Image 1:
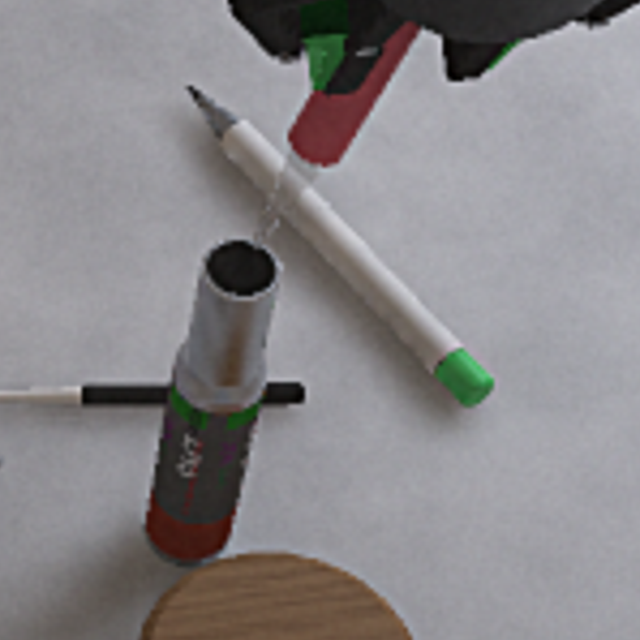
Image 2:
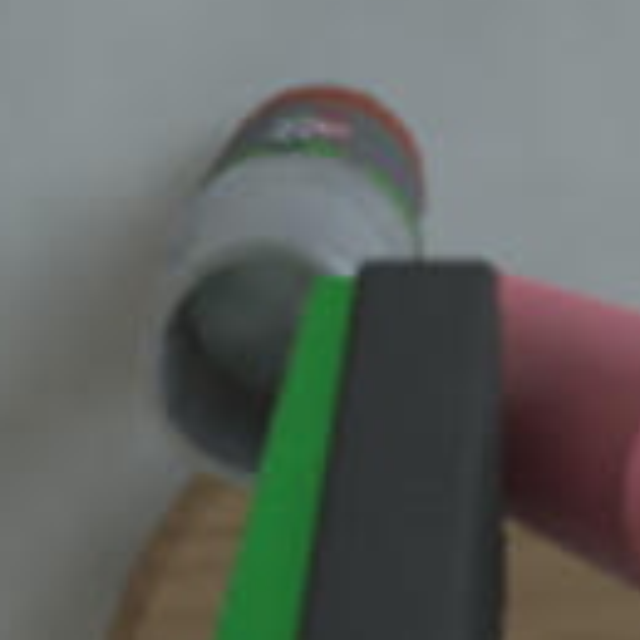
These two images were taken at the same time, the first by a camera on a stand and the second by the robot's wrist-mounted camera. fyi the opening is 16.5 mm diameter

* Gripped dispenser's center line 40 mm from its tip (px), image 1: (324, 130)
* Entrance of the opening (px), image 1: (241, 268)
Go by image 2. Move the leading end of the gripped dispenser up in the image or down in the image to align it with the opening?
Down
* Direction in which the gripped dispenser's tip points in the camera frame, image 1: [-0.25, 0.57, 0.78]
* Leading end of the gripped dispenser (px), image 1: (254, 246)
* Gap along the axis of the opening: 2 mm
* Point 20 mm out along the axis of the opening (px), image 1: (252, 215)
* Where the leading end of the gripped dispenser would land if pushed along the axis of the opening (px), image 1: (253, 251)
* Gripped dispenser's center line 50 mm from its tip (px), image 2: (507, 389)
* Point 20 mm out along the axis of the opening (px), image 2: (249, 414)
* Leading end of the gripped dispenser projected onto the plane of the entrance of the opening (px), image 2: (312, 303)
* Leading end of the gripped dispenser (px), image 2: (311, 307)
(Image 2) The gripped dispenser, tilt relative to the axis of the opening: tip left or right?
Left
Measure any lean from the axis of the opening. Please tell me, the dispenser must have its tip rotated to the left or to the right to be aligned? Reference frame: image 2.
To the right.
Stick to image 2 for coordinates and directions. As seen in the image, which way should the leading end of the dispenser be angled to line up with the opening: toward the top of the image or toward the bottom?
top
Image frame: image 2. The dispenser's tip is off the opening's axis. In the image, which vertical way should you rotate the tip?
Up
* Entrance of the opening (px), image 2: (265, 364)
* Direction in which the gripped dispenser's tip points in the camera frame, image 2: [-0.34, 0.05, 0.94]
